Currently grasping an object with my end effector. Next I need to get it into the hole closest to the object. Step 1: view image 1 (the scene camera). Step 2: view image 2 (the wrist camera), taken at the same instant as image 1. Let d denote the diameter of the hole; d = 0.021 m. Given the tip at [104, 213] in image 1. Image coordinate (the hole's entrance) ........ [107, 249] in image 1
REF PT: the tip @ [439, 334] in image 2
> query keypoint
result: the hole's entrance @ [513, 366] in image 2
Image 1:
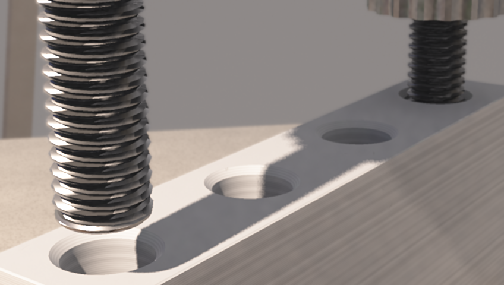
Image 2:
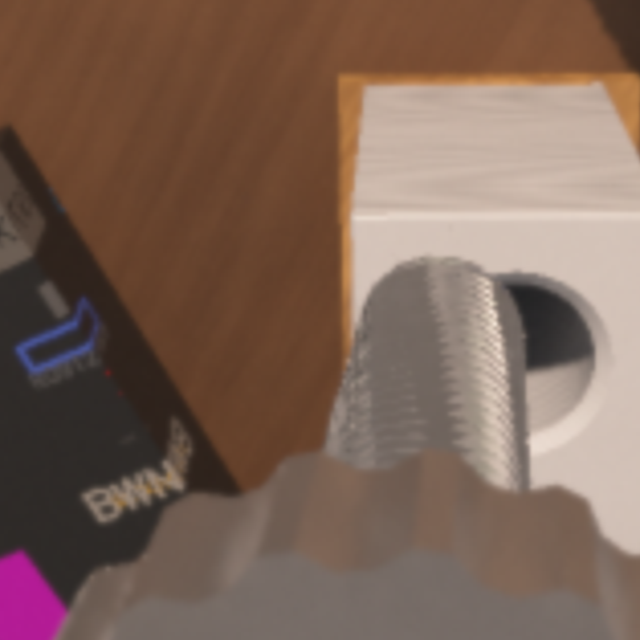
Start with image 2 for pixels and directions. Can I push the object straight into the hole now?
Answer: No. Swing the object's rear end 3 degrees right and 2 degrees away from the camera, pivoting on its tip. Move the object 9 mm right and 10 mm away from the camera. Then guide it straight in.
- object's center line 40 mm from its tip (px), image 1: [91, 16]
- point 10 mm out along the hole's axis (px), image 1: [104, 206]
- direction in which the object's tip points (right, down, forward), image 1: [0.00, 0.93, 0.36]
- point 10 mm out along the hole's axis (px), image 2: [518, 395]
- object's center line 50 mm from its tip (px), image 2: [422, 498]
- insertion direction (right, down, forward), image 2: [0.02, -0.42, 0.91]
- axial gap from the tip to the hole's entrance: 14 mm
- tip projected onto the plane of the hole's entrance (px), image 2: [438, 298]
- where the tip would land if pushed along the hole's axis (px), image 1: [108, 276]
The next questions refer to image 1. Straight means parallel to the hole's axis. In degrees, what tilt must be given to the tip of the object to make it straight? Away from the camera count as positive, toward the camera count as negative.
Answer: -4°
